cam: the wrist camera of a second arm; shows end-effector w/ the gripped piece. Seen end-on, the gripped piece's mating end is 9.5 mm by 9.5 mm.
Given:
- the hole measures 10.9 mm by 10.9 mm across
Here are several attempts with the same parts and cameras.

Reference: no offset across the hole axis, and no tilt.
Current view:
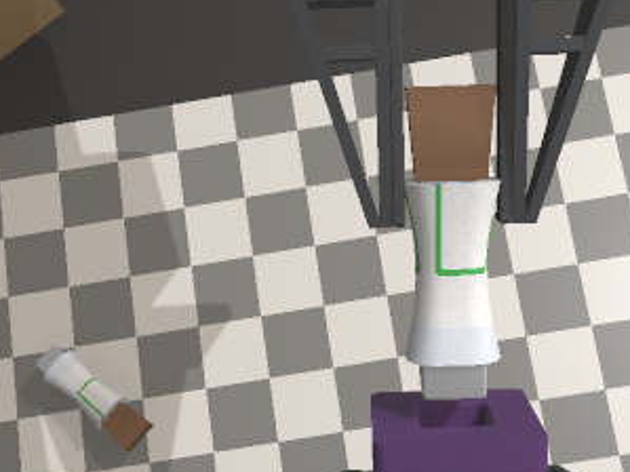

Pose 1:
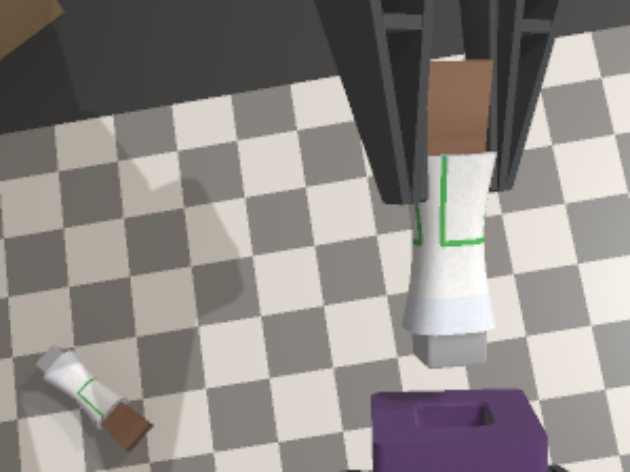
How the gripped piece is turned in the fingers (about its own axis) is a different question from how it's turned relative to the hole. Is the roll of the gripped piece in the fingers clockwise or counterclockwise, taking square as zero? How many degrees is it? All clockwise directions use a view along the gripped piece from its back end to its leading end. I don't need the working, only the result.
30° clockwise

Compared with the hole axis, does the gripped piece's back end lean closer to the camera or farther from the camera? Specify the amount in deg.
0°

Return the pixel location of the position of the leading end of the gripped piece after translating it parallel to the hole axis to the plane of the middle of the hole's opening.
(449, 403)

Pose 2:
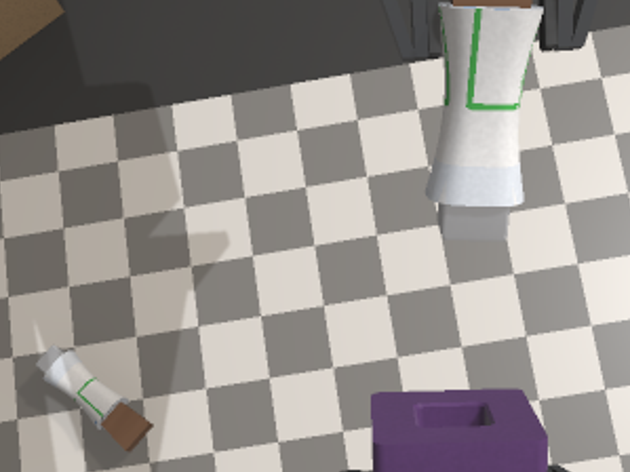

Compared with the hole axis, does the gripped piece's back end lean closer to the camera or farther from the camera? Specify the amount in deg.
9° closer

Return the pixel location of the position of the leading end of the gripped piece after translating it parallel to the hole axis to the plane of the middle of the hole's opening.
(471, 410)

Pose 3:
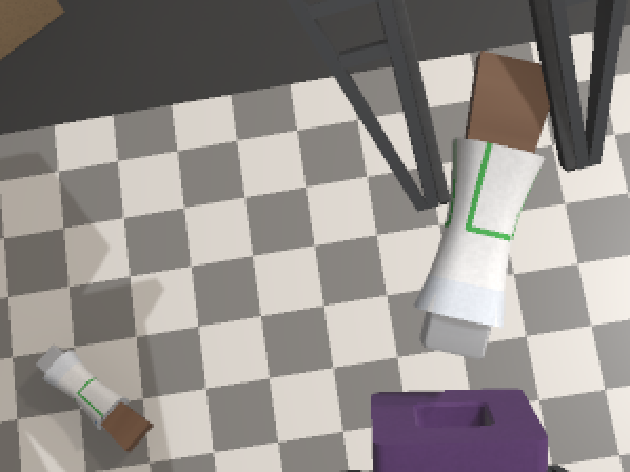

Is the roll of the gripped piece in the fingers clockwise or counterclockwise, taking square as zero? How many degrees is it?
4° counterclockwise

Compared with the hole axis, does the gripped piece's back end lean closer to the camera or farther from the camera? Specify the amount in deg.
9° farther

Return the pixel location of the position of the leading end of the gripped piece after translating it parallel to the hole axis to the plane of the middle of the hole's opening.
(450, 403)

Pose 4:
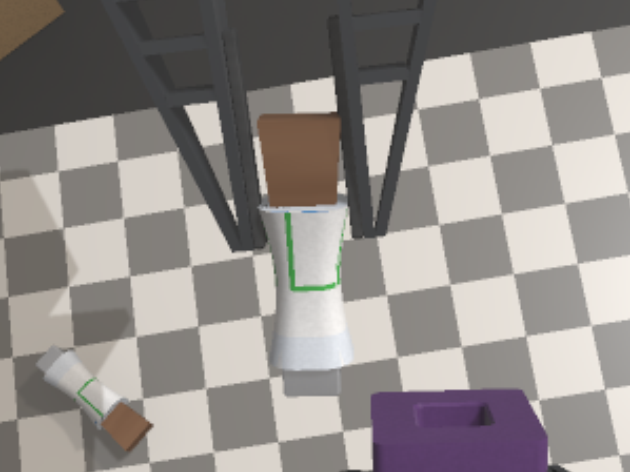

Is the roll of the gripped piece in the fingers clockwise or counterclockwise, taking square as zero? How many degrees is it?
1° clockwise

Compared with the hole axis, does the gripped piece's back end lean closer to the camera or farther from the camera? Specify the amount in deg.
10° closer

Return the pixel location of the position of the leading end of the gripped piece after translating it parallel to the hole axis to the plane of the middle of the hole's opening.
(313, 389)

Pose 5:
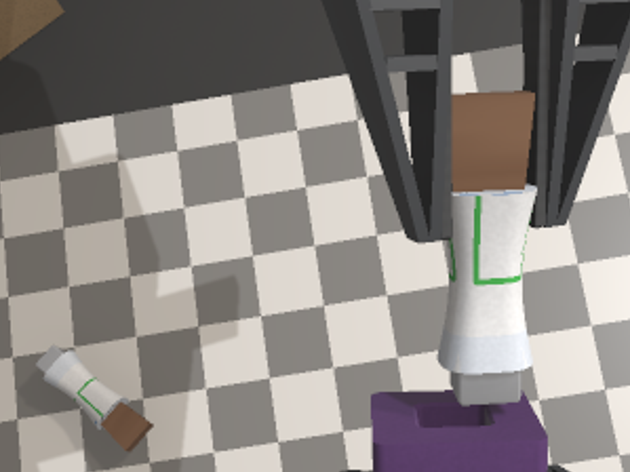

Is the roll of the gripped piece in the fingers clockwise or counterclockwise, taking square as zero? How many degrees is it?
18° clockwise

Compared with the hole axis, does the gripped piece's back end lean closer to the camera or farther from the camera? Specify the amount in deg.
4° closer

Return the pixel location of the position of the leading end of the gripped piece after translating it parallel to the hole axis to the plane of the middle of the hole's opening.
(484, 409)

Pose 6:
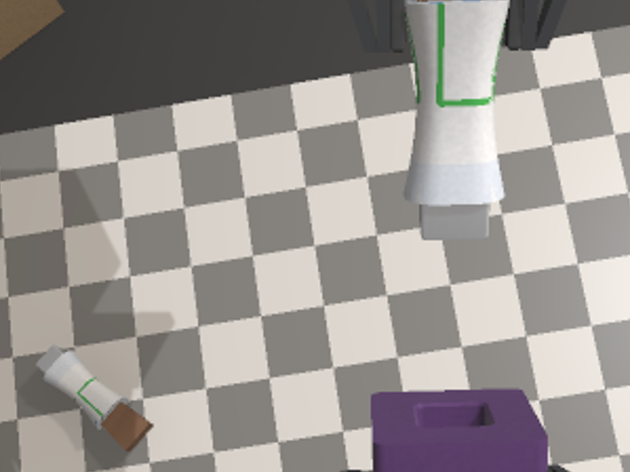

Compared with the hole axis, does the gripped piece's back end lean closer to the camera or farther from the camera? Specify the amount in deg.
9° closer

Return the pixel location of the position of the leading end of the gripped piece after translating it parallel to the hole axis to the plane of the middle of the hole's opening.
(454, 417)
